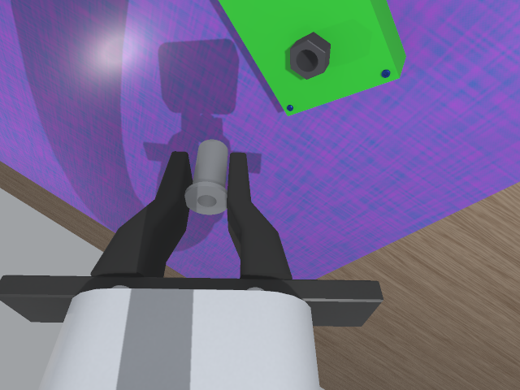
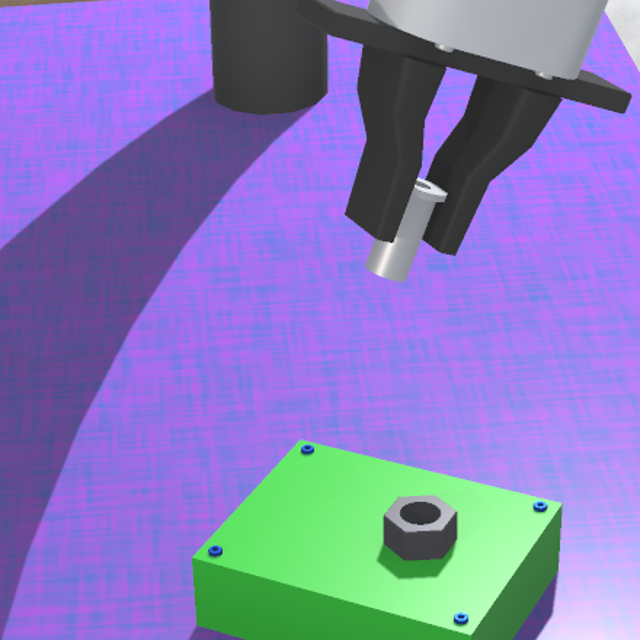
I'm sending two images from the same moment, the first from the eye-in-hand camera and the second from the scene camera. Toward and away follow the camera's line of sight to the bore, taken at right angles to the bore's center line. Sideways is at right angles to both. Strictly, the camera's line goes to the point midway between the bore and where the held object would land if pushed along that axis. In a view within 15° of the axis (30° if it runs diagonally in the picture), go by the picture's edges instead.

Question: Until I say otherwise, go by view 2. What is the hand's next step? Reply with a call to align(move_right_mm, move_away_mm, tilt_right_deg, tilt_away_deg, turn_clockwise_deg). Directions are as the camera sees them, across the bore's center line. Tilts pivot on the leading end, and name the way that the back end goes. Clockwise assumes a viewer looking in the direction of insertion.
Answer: align(10.7, 5.9, -20, -13, 0)
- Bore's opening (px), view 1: [306, 61]
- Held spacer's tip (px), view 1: [213, 150]
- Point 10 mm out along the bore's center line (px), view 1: [301, 69]
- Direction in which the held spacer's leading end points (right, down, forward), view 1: [0.01, -0.76, 0.65]
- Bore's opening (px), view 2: [420, 513]
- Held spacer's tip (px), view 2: [385, 272]
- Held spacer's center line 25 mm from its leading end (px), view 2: [416, 190]
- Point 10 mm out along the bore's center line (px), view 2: [420, 486]
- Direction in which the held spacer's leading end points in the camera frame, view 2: [-0.32, 0.87, 0.38]
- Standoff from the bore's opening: 87 mm
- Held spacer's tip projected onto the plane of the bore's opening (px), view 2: [385, 523]
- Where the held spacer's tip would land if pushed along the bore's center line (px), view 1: [286, 56]
